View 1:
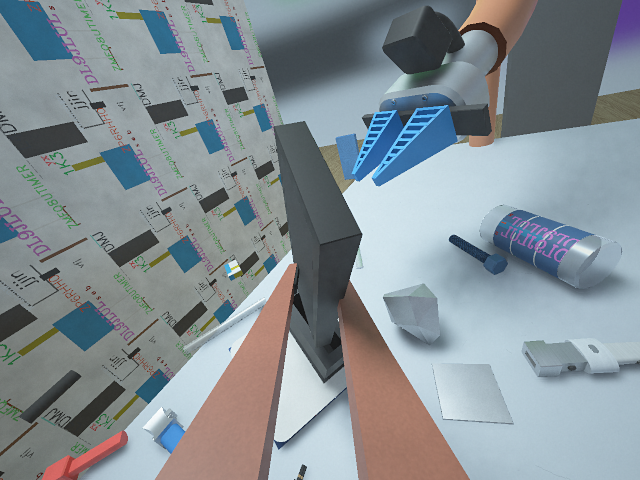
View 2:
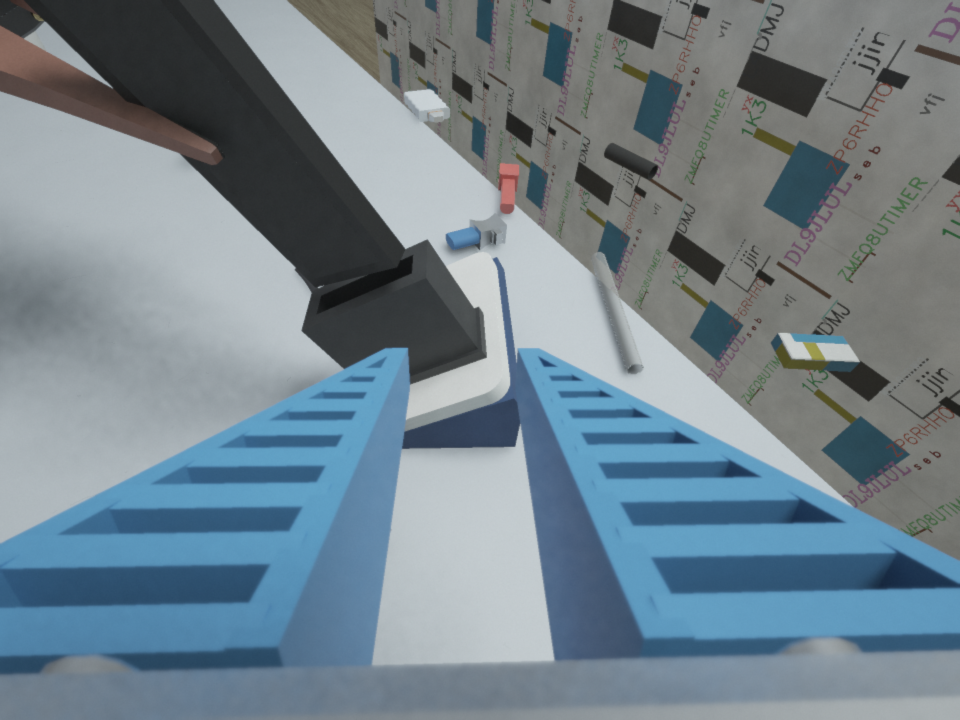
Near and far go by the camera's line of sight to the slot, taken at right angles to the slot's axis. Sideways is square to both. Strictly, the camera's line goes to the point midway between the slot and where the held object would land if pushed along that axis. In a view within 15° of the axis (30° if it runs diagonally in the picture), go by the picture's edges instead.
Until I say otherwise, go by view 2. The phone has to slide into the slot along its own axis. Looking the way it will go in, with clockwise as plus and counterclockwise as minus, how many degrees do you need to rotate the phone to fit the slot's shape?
-18°

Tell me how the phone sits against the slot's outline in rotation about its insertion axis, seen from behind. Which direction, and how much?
Clockwise, 18 degrees

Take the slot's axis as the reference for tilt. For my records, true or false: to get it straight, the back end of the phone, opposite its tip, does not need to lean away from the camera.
True

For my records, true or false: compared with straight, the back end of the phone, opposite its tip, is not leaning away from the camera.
False

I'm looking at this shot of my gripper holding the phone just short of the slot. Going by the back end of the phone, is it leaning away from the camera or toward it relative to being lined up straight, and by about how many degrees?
Away from the camera, 2°

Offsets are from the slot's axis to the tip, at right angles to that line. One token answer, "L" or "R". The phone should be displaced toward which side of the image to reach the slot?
L

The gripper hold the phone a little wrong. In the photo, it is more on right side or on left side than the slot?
Right side

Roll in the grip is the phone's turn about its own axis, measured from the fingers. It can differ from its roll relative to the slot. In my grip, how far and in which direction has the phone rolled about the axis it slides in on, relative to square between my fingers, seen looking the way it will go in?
18° counterclockwise
